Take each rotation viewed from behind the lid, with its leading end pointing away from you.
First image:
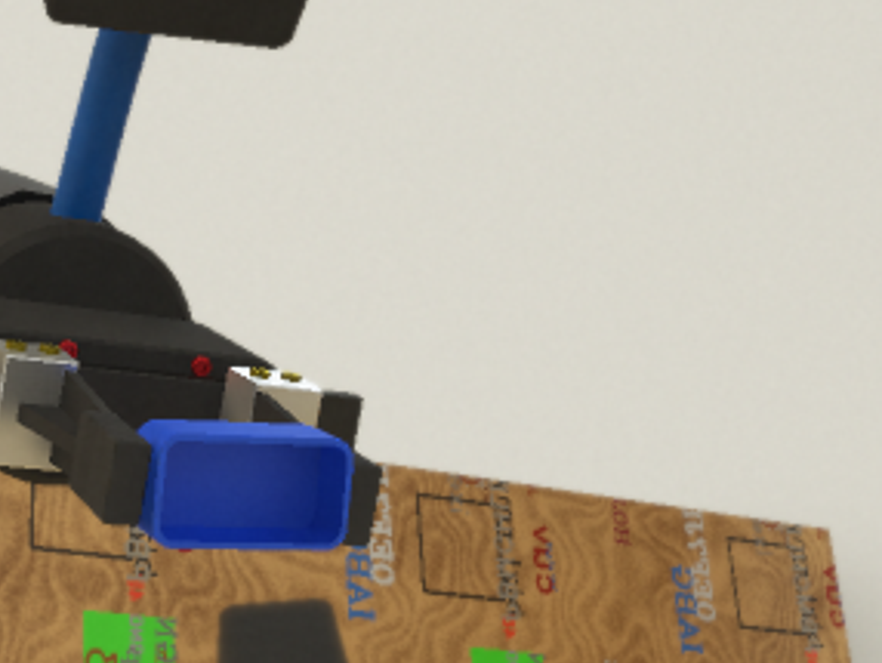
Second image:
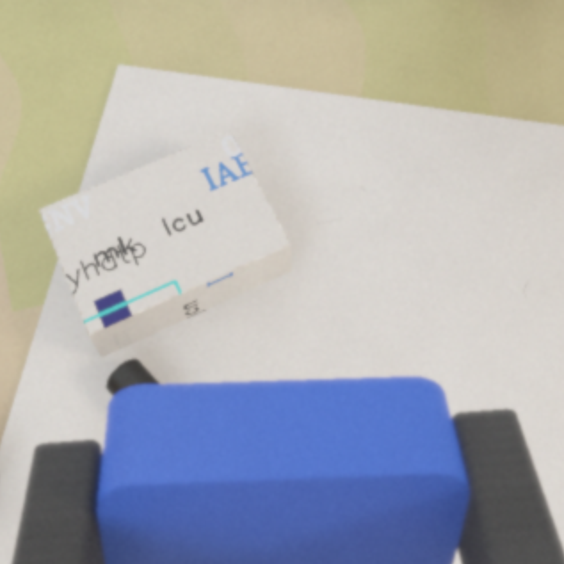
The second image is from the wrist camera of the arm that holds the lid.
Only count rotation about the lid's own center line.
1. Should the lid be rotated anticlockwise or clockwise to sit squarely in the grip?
Anticlockwise
